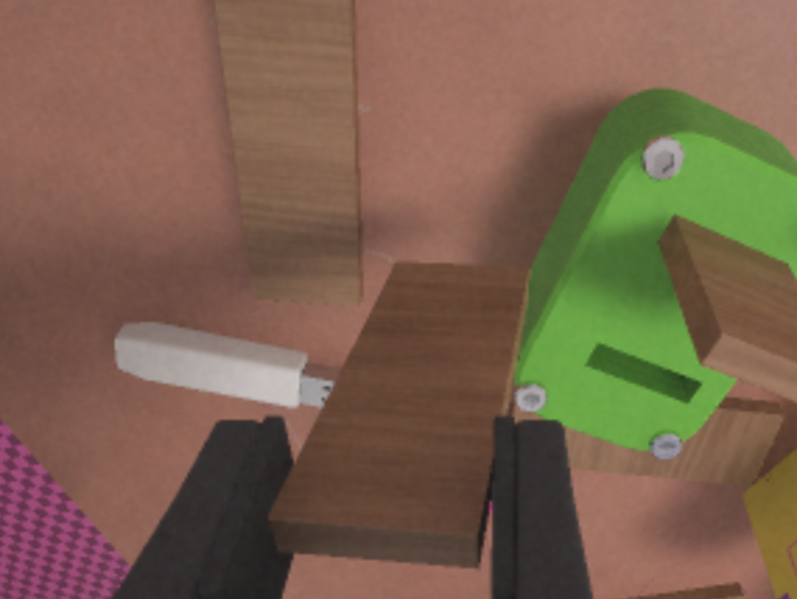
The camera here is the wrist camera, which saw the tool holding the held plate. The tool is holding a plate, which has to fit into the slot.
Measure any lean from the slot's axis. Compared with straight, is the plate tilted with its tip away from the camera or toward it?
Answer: It's tilted with its tip away from the camera.

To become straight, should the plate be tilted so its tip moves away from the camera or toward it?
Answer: It should be tilted so its tip moves toward the camera.

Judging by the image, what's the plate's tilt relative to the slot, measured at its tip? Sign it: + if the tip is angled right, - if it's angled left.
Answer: 6°

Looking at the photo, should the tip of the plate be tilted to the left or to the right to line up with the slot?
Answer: To the left.

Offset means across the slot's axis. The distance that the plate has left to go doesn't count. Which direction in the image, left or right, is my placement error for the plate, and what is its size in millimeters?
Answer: Left, 31.8 mm

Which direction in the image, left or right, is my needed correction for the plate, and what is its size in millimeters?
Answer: Right, 31.8 mm

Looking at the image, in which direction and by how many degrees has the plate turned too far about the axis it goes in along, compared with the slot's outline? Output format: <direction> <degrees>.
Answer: counterclockwise 23

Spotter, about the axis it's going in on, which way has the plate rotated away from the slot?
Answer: Counterclockwise

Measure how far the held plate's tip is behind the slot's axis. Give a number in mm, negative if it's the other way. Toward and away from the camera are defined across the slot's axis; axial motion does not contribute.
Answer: -27.9

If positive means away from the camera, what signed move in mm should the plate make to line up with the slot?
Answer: +27.9 mm

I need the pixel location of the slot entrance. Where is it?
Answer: (644, 374)

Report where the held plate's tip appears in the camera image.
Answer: (462, 278)

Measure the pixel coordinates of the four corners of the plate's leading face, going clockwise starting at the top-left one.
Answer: (395, 260), (529, 266), (528, 295), (398, 289)

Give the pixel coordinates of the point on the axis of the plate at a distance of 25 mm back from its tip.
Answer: (437, 353)

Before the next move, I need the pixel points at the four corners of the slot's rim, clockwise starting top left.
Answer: (598, 342), (703, 382), (687, 404), (584, 365)

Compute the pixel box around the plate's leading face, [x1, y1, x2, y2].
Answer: [395, 260, 529, 295]

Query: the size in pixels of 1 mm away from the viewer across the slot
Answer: 4.2

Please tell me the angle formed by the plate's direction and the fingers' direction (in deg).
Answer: 6

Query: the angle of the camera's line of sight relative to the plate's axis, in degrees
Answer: 28

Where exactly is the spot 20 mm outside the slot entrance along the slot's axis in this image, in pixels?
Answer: (659, 436)

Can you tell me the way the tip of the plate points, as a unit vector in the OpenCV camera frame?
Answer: [0.13, -0.64, 0.76]

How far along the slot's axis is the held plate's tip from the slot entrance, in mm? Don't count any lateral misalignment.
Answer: 5.5 mm

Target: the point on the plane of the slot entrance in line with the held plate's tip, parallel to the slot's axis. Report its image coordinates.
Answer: (464, 263)

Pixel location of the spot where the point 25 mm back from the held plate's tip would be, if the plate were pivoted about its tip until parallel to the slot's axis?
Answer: (454, 355)
